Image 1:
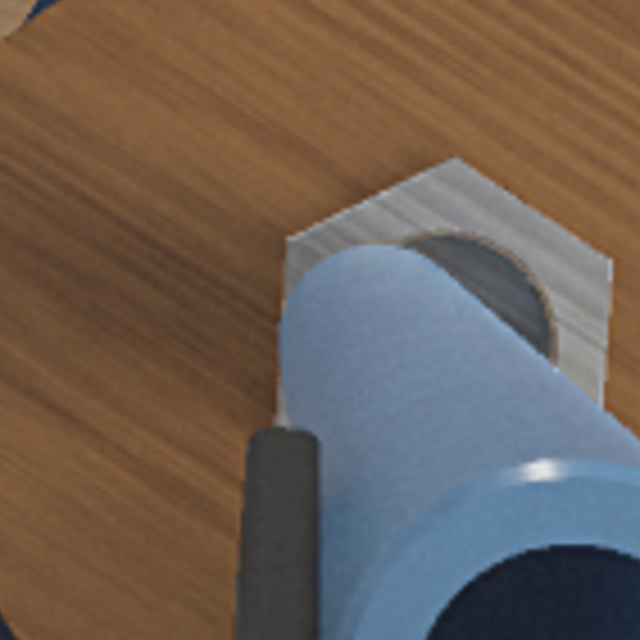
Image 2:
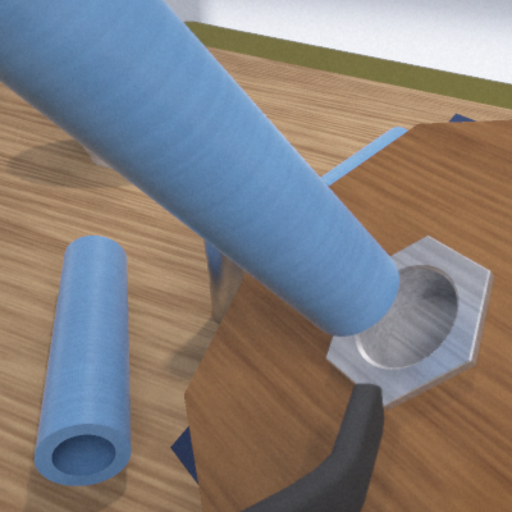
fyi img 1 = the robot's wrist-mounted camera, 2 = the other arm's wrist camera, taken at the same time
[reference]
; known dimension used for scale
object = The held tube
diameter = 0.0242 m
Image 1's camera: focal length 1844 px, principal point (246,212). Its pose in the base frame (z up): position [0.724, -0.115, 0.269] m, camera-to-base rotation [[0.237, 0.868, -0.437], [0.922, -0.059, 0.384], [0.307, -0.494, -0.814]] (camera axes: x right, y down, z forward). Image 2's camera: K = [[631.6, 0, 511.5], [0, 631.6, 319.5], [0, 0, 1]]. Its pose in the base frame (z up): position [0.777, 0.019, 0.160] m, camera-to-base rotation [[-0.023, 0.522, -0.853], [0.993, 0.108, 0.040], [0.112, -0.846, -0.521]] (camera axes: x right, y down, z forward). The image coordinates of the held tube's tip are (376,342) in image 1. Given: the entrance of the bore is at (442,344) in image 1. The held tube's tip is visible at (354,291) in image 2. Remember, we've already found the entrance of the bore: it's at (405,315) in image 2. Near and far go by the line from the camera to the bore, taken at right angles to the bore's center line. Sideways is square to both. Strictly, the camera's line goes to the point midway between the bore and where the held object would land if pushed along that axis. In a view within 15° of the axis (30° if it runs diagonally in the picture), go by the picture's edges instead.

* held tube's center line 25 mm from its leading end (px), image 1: (393,372)
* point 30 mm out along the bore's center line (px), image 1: (455,378)
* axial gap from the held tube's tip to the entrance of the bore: 11 mm
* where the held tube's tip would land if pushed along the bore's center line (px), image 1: (375,332)

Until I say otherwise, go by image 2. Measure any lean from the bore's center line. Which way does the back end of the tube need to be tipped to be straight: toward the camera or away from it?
The back end needs to be tipped away from the camera.

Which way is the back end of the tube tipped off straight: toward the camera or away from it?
The back end is tipped toward the camera.

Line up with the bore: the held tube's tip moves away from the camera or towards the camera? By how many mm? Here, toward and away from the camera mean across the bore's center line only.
8 mm towards

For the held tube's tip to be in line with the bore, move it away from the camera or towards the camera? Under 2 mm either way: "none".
towards
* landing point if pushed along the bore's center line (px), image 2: (377,312)
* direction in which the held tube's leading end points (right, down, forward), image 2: [0.31, 0.45, 0.84]
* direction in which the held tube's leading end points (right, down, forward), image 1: [0.00, -0.06, 1.00]
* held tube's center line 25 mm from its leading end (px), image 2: (293,234)
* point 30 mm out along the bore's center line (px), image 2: (335,250)

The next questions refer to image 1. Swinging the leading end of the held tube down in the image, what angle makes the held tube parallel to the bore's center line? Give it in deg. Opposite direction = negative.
1

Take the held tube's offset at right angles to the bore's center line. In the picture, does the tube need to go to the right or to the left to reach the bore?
It needs to go to the right.

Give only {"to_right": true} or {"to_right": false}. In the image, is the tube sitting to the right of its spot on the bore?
{"to_right": false}
